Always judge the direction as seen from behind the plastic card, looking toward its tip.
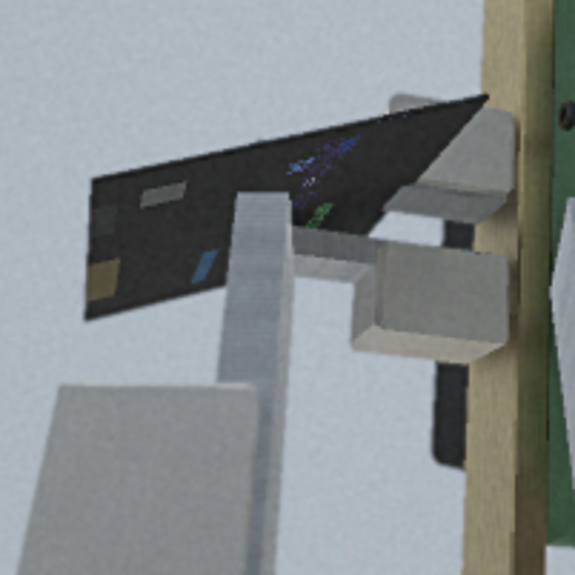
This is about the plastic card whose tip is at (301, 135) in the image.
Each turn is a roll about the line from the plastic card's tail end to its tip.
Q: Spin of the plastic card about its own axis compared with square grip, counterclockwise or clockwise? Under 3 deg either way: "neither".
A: clockwise

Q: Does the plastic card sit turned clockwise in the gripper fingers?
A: yes
